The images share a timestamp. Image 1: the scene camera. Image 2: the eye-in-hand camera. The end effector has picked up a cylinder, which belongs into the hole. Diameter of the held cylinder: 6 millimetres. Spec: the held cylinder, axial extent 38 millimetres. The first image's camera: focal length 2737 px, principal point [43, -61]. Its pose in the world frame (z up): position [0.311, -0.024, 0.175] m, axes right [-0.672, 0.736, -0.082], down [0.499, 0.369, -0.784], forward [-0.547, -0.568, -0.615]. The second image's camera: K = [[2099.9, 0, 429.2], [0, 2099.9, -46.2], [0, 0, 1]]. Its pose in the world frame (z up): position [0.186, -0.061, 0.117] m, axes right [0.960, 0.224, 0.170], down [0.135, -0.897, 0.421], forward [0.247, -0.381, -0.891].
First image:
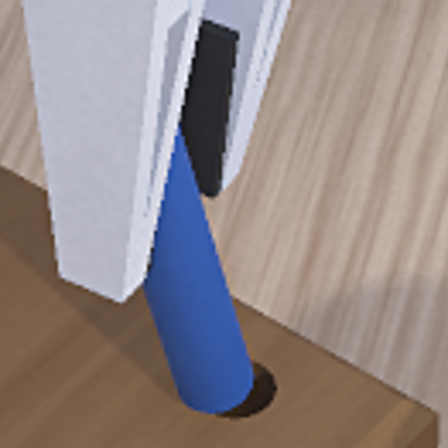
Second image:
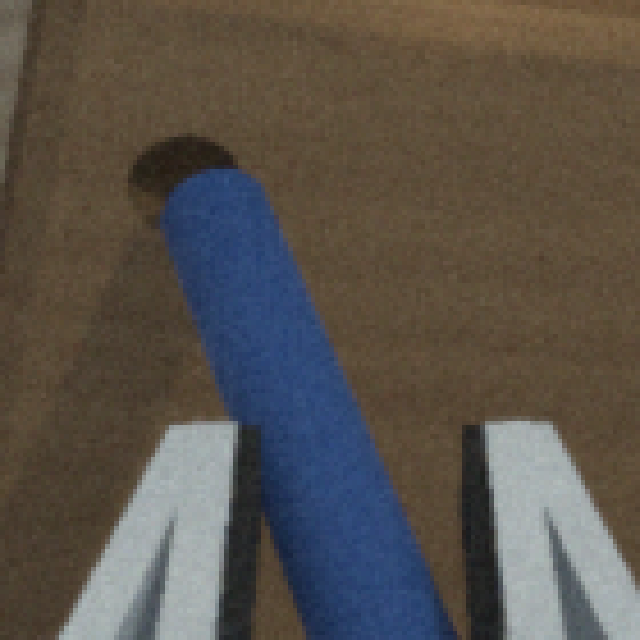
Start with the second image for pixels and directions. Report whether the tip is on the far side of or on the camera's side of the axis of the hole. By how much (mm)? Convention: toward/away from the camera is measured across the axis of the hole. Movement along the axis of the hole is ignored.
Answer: 1.0 mm to the far side

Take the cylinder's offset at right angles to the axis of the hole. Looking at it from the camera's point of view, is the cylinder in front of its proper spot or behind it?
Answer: behind

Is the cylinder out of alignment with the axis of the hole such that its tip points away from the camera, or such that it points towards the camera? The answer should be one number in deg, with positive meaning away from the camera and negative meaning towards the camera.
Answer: -6

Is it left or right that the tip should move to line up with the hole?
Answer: left

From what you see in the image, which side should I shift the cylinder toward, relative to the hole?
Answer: The left

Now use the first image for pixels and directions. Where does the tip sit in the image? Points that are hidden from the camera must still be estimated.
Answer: [216, 385]

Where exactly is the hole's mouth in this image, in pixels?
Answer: [235, 388]

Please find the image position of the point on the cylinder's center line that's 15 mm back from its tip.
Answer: [177, 262]

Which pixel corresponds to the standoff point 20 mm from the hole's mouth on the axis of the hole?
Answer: [225, 201]

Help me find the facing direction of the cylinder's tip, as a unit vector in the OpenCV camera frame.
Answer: [0.23, 0.71, 0.67]

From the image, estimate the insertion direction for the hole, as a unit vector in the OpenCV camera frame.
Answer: [0.08, 0.78, 0.62]

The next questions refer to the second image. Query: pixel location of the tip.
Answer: [212, 209]

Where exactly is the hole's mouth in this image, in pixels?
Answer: [184, 184]

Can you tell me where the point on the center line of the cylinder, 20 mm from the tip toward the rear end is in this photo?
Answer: [310, 456]

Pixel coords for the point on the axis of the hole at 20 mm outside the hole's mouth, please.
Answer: [212, 406]

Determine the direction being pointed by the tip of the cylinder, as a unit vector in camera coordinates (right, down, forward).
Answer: [-0.32, -0.49, 0.82]

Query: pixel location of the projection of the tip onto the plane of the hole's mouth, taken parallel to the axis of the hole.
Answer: [210, 196]

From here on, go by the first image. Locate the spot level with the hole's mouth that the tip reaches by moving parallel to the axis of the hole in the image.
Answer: [217, 396]

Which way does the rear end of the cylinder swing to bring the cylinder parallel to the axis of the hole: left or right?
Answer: right

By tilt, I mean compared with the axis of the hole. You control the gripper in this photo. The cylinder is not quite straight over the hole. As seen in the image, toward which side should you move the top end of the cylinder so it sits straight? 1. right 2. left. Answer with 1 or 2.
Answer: 1

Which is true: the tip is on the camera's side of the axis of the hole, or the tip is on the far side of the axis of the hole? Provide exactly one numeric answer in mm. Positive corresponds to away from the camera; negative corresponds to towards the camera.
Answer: -0.8

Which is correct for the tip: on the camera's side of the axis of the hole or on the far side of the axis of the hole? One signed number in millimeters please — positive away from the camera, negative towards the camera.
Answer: -0.8
